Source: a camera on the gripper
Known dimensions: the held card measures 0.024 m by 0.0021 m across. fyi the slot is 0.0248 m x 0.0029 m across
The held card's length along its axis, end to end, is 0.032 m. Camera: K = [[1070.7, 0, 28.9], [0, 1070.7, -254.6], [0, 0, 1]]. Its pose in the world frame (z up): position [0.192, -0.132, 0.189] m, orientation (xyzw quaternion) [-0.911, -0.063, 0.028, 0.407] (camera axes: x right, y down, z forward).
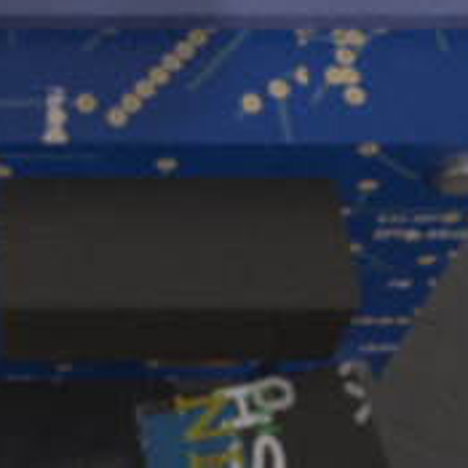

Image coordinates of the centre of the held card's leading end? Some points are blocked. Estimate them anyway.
(244, 384)

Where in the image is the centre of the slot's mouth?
(172, 336)

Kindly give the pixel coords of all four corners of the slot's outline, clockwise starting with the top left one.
(57, 330), (290, 330), (285, 341), (56, 341)

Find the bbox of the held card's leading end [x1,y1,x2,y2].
[134, 360, 352, 407]

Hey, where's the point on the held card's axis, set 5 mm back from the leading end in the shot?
(259, 437)

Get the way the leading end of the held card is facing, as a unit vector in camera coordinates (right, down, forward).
[-0.16, -0.66, 0.73]

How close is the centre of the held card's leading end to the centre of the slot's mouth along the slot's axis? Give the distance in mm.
3 mm

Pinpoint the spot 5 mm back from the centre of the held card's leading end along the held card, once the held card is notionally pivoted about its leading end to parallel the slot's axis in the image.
(251, 437)

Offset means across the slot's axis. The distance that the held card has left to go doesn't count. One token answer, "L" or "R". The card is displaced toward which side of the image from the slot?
R

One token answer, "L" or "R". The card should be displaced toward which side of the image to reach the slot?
L

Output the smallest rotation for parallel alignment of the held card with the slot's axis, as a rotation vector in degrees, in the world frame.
[0, 0, -9]

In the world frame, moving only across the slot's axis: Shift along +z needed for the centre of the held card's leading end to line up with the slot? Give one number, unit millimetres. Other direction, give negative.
4

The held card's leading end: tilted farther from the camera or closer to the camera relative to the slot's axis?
closer

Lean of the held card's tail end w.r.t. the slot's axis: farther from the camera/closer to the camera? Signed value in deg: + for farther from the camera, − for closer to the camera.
2

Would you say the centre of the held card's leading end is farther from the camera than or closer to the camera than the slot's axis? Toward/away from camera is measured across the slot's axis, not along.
farther

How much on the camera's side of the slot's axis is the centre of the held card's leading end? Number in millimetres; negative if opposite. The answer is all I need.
-5

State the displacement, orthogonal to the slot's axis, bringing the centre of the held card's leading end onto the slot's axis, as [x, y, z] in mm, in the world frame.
[-7.7, -1.1, 4.1]

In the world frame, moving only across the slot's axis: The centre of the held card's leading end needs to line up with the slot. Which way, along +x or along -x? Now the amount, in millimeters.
-x, 8 mm

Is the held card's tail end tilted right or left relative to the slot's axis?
right

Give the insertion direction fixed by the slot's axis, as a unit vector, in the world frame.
[-0.14, 0.99, 0.00]

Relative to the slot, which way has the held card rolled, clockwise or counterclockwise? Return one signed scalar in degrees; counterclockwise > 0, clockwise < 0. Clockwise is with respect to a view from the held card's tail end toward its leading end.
0
